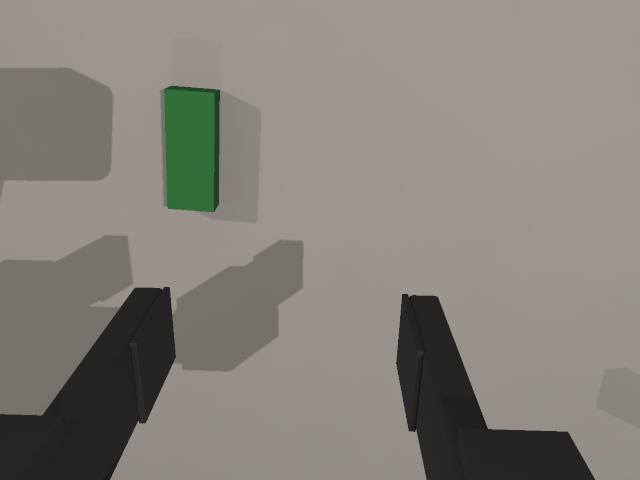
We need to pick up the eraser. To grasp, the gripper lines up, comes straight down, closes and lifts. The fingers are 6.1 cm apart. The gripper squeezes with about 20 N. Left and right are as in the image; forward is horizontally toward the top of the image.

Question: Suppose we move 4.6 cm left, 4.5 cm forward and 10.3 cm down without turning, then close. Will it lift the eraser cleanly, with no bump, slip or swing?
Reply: Yes.

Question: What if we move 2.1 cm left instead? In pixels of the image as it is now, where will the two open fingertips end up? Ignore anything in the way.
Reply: (94, 321) and (319, 328)

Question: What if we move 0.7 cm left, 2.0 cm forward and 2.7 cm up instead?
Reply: (99, 305) and (386, 313)
